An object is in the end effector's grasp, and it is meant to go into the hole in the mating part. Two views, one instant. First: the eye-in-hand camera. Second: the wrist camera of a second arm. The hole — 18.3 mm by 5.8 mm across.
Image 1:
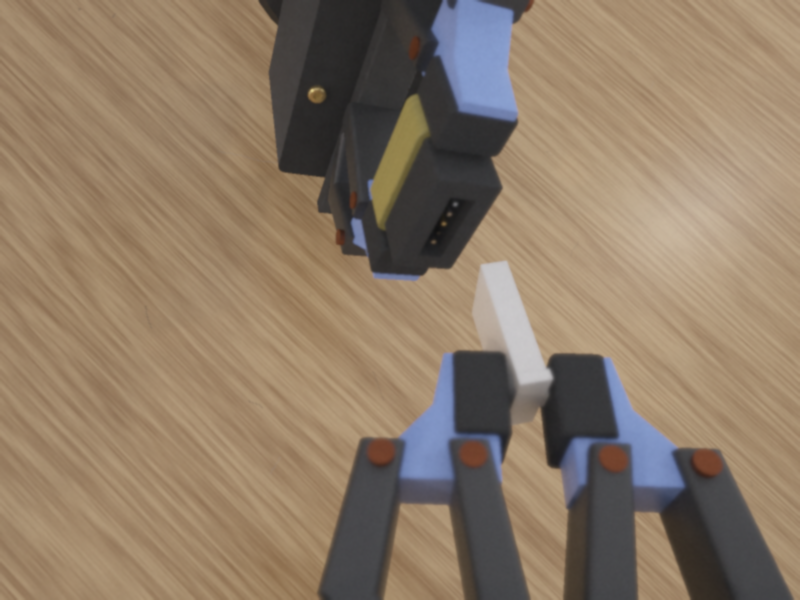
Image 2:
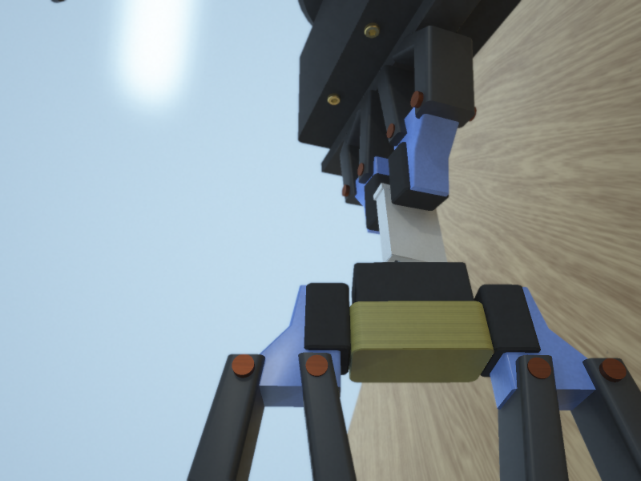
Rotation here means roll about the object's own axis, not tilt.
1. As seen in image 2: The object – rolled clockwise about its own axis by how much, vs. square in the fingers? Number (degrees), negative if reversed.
-1
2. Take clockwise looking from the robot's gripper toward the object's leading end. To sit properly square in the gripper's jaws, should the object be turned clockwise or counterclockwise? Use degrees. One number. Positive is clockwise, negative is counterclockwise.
-1
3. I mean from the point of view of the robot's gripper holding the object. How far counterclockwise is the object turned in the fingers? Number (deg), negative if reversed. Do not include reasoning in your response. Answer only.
-1
